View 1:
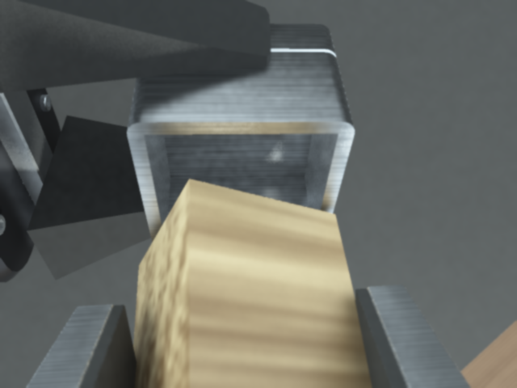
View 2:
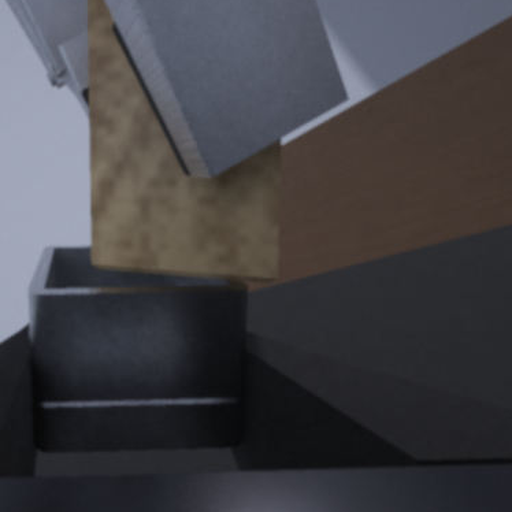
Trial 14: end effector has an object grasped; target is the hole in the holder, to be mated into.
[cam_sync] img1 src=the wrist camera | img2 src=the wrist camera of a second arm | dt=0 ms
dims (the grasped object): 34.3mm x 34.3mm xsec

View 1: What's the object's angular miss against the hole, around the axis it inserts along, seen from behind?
24 degrees clockwise
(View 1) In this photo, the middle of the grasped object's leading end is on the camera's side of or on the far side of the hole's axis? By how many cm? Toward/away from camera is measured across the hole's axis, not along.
far side, 1.4 cm
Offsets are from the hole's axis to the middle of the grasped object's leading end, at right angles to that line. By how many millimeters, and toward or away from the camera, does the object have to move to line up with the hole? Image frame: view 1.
14 mm toward the camera.
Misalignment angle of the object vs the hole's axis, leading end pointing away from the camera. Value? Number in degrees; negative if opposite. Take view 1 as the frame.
0
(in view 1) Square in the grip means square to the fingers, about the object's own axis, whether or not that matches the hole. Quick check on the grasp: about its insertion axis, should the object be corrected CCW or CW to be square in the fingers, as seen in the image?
CCW
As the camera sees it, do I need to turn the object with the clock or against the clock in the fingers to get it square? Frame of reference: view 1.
against
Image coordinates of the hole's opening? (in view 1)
[241, 194]
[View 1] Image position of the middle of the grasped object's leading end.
[232, 236]
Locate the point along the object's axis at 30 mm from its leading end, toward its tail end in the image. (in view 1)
[241, 365]
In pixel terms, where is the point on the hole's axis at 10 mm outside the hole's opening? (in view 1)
[242, 234]
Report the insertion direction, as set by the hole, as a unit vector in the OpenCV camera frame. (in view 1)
[-0.05, -0.78, 0.62]
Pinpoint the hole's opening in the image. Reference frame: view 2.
[124, 262]
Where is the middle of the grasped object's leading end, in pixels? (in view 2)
[186, 259]
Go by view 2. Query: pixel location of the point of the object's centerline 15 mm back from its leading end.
[186, 195]
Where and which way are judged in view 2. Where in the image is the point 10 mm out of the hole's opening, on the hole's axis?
[124, 221]
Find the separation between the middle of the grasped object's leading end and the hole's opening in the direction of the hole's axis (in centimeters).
0.1 cm
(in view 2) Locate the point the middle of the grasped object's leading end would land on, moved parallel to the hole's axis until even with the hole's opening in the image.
[186, 263]
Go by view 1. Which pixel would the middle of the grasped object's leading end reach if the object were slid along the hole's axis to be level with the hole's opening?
[232, 233]
